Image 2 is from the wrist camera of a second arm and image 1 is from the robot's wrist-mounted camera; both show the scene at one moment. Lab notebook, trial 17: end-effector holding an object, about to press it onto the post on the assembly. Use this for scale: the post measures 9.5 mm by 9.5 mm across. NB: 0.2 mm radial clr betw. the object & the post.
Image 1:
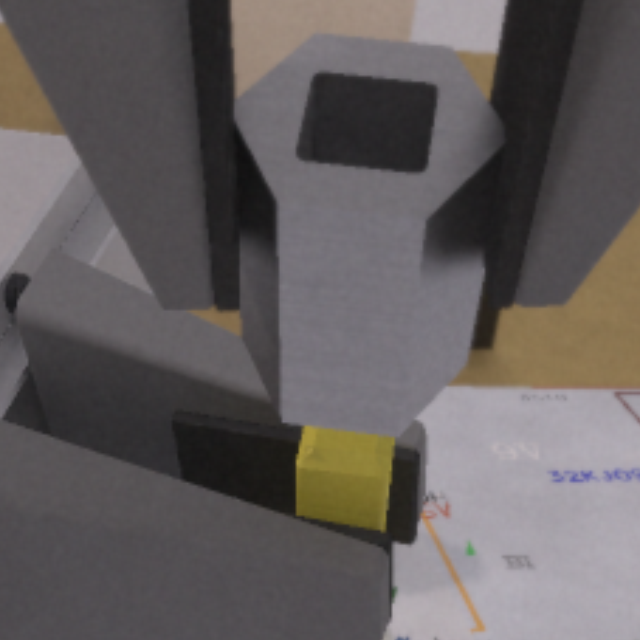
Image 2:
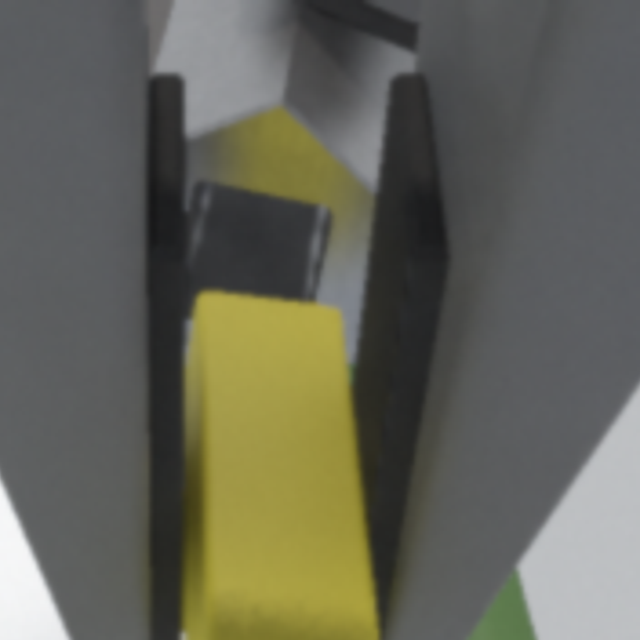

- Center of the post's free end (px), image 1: [348, 428]
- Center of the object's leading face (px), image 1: [353, 352]
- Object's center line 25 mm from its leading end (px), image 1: [367, 137]
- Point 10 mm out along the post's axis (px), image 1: [353, 353]
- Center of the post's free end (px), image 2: [257, 352]
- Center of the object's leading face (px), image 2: [251, 264]
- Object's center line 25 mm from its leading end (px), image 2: [286, 90]
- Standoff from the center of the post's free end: 10.1 mm
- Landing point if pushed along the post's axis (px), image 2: [257, 352]
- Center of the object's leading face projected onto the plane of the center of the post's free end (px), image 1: [348, 428]
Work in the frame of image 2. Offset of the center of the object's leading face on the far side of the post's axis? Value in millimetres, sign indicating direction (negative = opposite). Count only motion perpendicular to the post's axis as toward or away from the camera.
0.0
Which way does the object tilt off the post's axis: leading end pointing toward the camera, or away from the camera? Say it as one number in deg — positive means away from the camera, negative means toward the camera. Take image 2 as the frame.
-2.8
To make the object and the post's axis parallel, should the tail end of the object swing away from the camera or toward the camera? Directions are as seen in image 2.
Toward
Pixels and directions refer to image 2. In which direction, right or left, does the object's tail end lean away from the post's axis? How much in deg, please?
Right, 8.2°
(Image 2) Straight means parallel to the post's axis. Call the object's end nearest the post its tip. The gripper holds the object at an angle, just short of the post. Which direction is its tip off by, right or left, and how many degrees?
Left, 8.2 degrees
